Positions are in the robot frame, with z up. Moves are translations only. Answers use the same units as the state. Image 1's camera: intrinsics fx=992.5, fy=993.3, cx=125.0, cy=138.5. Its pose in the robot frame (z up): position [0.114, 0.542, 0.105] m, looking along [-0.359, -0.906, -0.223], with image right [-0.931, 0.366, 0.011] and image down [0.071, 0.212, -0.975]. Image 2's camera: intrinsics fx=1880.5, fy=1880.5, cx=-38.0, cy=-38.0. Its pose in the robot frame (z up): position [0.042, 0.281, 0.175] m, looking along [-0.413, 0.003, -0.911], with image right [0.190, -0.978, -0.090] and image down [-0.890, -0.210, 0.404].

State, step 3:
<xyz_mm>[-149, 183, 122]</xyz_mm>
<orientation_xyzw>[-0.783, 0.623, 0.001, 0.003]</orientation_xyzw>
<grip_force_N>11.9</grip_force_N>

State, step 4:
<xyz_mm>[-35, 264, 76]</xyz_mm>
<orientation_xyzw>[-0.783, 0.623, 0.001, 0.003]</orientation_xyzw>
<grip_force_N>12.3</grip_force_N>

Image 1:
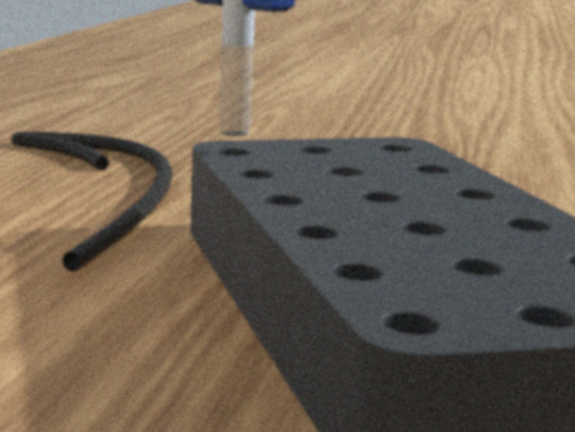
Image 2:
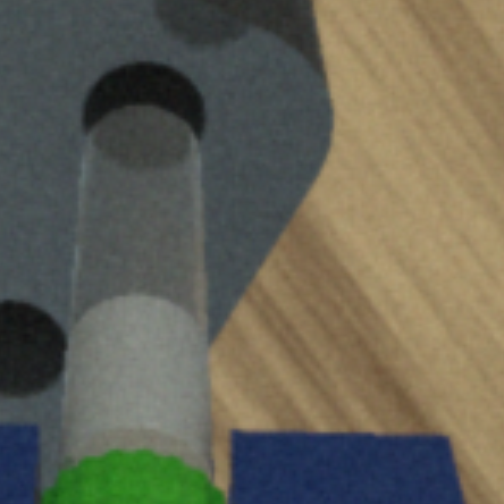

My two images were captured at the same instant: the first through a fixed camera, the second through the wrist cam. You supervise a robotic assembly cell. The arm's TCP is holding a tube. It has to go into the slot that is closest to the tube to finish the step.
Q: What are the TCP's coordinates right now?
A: [-35, 264, 76]

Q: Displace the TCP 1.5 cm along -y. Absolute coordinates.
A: [-35, 249, 76]

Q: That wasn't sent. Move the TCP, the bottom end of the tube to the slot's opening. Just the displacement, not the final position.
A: [0, 0, -6]

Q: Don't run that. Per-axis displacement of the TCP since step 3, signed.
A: [114, 81, -46]
